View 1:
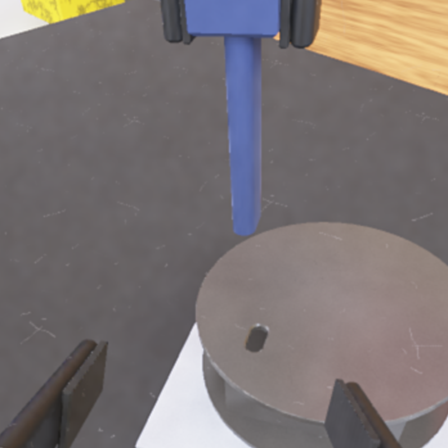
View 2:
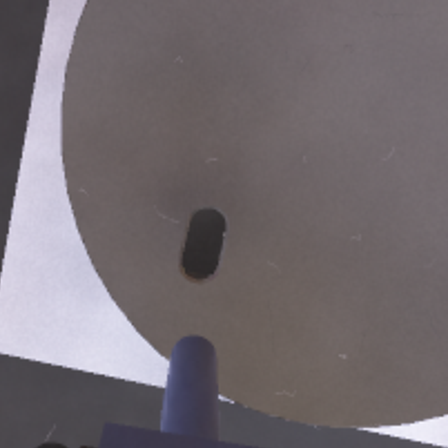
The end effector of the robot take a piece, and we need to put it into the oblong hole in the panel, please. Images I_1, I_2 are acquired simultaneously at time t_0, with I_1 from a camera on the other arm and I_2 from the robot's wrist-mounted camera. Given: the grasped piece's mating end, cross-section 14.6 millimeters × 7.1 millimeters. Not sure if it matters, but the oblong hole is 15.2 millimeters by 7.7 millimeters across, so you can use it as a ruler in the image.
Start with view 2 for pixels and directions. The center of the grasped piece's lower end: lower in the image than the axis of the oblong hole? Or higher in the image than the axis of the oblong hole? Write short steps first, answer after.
Tip at (189, 380), oblong hole at (203, 244)
Gap along the axis ≈ 67.9 mm
Pushed straight in, it lands at (190, 291)
Its miss has a component of 46.7 px down in the image
Scale that way ≈ 4.71 px/mm
Offset = 46.7 / 4.71 = 9.9 mm
Answer: Lower

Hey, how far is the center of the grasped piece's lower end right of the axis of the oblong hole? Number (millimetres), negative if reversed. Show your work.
Tip at (189, 380), oblong hole at (203, 244)
Gap along the axis ≈ 67.9 mm
Pushed straight in, it lands at (190, 291)
Its miss has a component of 13.1 px left
Scale that way ≈ 4.77 px/mm
Offset = 13.1 / 4.77 = 2.7 mm
Answer: -2.7

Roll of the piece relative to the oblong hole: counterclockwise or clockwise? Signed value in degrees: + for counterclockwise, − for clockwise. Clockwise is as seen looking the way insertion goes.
3

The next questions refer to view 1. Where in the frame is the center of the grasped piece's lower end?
(247, 221)

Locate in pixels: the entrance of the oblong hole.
(256, 337)

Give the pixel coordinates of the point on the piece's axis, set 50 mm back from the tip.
(243, 53)

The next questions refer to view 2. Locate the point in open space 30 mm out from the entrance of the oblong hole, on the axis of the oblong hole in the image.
(205, 271)

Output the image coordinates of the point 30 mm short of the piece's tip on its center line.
(187, 443)

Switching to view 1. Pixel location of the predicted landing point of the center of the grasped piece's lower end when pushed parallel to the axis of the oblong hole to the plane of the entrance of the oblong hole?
(248, 355)
